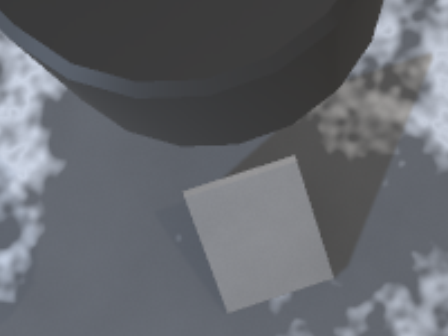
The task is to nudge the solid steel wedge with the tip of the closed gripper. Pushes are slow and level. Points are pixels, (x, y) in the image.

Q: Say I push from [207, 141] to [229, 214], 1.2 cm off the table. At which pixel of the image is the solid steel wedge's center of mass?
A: [257, 221]

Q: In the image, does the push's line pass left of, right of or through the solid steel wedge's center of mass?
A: Left of it

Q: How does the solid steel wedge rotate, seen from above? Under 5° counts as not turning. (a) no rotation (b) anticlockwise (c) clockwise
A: b
